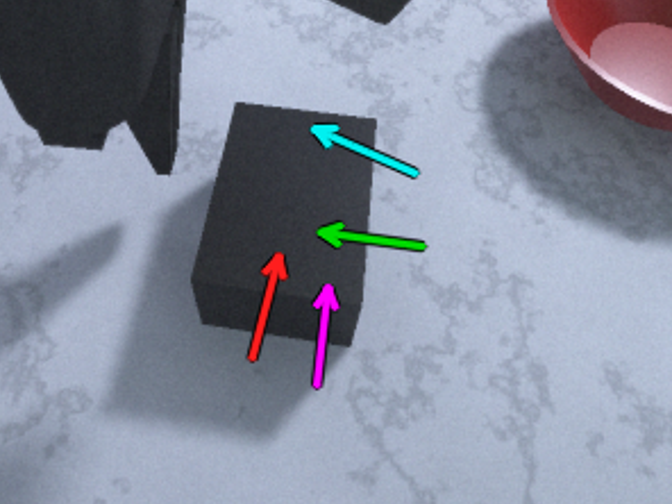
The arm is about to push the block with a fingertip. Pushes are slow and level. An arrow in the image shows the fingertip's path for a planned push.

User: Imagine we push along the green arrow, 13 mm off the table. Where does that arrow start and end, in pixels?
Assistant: From (422, 246) to (321, 232)

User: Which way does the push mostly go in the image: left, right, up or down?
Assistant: left

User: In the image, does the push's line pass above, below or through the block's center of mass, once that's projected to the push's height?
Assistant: Through it

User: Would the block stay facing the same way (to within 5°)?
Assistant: Yes.
